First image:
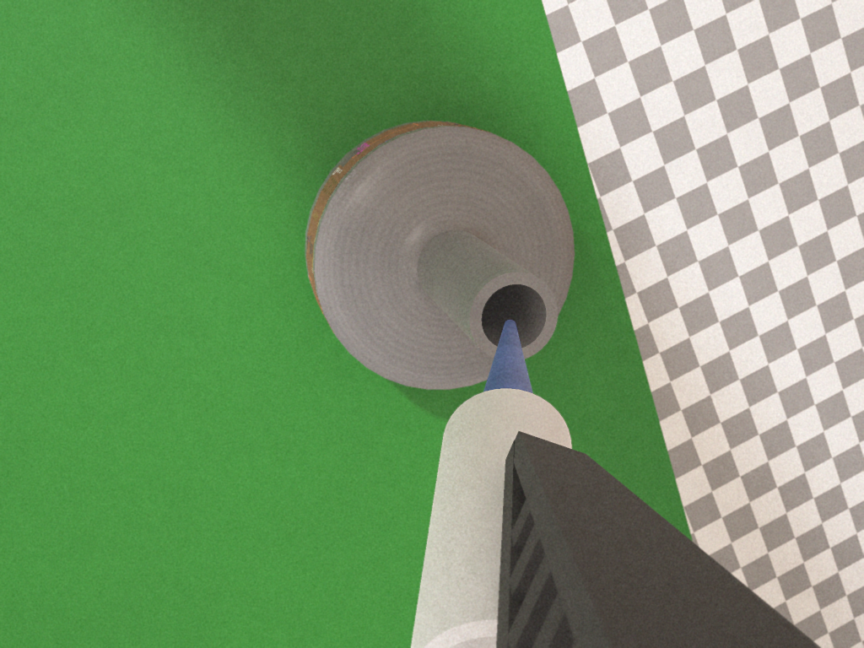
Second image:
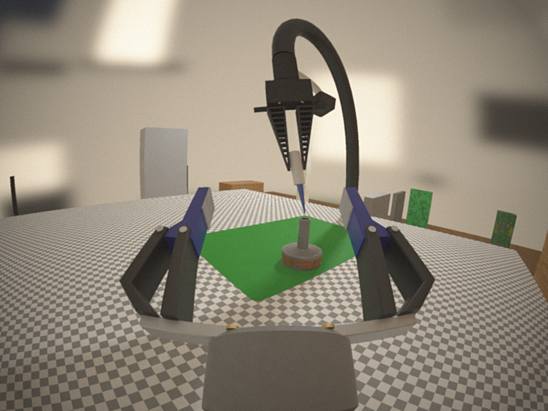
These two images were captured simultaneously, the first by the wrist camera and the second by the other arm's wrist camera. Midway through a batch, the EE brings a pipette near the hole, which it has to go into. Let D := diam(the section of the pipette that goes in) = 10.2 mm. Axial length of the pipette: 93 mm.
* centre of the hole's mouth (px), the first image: (514, 317)
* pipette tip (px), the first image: (510, 325)
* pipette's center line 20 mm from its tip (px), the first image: (508, 371)
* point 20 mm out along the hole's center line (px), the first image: (551, 348)
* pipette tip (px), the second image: (304, 213)
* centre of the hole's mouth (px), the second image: (305, 218)
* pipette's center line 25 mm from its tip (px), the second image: (301, 196)
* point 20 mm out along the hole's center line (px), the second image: (306, 205)
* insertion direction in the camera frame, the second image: [-0.05, 0.98, 0.21]
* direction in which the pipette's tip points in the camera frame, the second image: [0.17, 0.99, -0.04]
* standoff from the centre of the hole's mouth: 6.8 mm
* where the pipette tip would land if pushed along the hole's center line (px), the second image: (304, 218)
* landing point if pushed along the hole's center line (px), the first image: (499, 315)
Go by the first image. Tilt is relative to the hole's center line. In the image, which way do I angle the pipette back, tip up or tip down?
Tip down
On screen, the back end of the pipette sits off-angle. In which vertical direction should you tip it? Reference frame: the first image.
Up
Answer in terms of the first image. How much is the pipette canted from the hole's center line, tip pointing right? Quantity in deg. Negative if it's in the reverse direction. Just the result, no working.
+18
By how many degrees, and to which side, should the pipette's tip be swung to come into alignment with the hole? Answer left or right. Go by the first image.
18 degrees, left
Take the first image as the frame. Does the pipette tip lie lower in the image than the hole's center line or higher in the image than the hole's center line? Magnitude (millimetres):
0.5 mm higher
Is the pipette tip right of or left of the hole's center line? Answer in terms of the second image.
left
